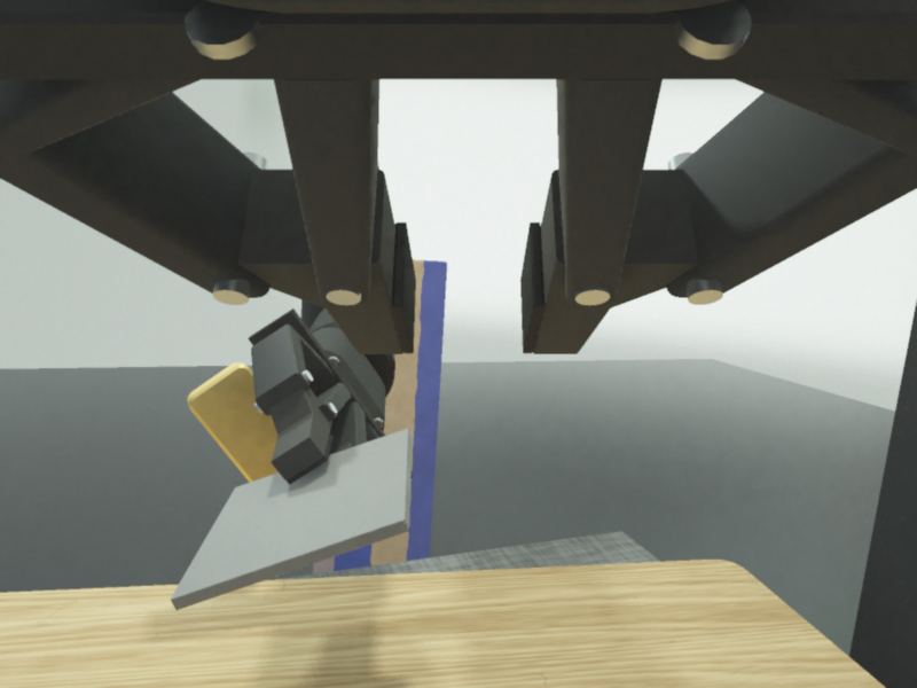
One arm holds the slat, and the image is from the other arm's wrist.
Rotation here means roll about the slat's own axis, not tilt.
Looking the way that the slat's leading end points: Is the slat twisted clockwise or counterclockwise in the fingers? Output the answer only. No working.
counterclockwise
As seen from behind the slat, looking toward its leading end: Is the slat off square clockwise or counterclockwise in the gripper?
counterclockwise
